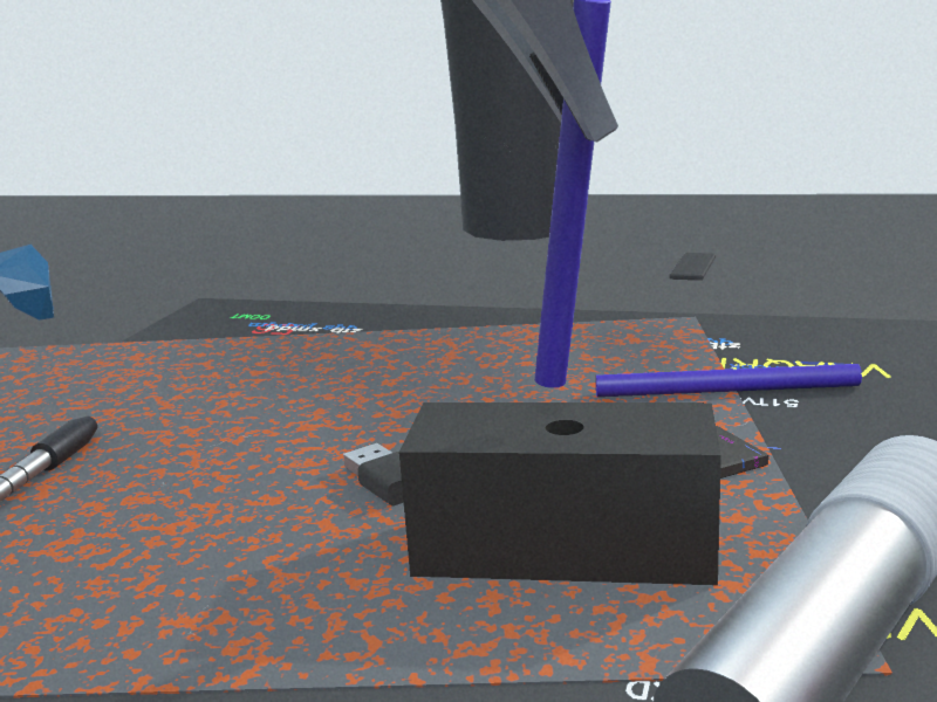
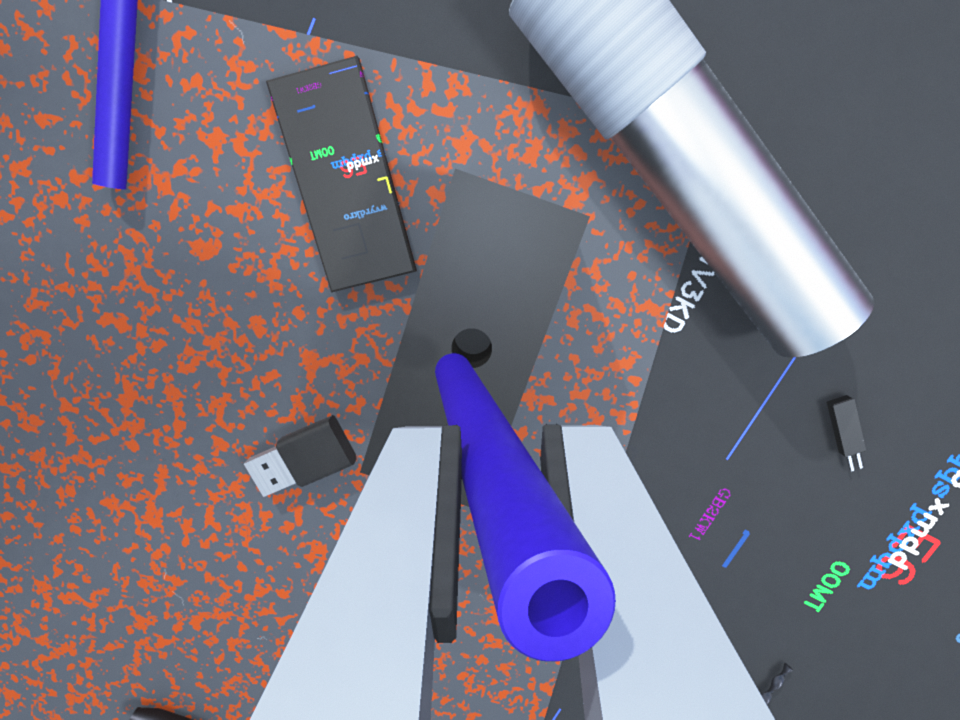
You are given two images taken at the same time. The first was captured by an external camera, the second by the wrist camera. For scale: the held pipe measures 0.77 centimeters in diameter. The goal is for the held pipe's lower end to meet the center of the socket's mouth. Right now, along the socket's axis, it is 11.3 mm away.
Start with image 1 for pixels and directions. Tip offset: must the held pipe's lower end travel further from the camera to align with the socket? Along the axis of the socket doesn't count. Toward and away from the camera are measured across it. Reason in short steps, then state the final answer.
Image 1: tip at (550, 380), socket at (564, 427)
Image 2: tip at (453, 371), socket at (471, 348)
Let g be the gap along the axis, d the offset away from image 1's camera, and s the offset to the right in image 1
s ≈ -3.2 mm
In image 1 it looks 11.5 mm out along the axis: 0.91 g + 0.4 d = 11.5
In image 2 it looks -3.3 mm across the axis (right is positive): -0.99 d + 0.13 s = -3.3
Solving: g = 11.4 mm, d = 2.9 mm
Final answer: no

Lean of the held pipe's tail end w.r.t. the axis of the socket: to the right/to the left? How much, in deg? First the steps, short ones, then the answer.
Tip at (550, 380)
50 mm back along its center line: (572, 182)
If it were straight, that would be at (542, 176)
The difference has a component of 29.1 px to the right
At about 4.45 px/mm, that's 29.1 / 4.45 = 6.5 mm
Its tail end leans asin(6.5 / 50) = 7° that way, so its tip points to the left
Final answer: 7 degrees right

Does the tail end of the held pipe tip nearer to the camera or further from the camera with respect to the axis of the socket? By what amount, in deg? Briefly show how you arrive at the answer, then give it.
If it were straight, the held pipe would be seen about 69° from end-on
It's seen about 63° from end-on
Its tail end leans 69 - 63 = 6° nearer to the camera, so its tip points further from the camera
Final answer: 6 degrees nearer

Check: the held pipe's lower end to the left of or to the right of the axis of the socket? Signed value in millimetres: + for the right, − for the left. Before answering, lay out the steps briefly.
Tip at (550, 380), socket at (564, 427)
Gap along the axis ≈ 11.3 mm
Pushed straight in, it lands at (551, 422)
Its miss has a component of 12.8 px to the left
Scale that way ≈ 4.07 px/mm
Offset = 12.8 / 4.07 = 3.1 mm
Final answer: -3.1
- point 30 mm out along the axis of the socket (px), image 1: (560, 310)
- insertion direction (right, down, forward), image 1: [0.06, 0.94, 0.33]
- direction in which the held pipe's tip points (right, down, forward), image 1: [-0.06, 0.90, 0.44]
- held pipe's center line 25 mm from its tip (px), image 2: (464, 396)
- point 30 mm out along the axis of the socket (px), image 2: (467, 386)
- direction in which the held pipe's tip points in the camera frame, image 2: [-0.12, -0.15, 0.98]
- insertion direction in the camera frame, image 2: [0.01, -0.25, 0.97]
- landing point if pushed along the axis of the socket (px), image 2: (456, 358)

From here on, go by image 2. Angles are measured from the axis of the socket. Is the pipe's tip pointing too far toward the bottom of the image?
Yes

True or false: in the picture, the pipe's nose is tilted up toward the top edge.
False
